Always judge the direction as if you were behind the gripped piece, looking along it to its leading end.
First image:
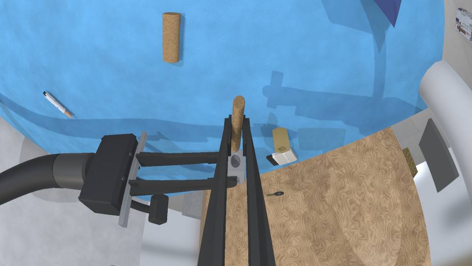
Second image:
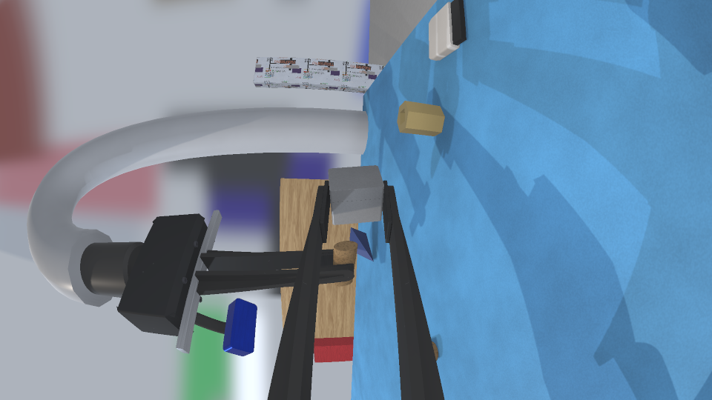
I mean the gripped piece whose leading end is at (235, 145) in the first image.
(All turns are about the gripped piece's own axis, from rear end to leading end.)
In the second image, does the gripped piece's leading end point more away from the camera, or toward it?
toward
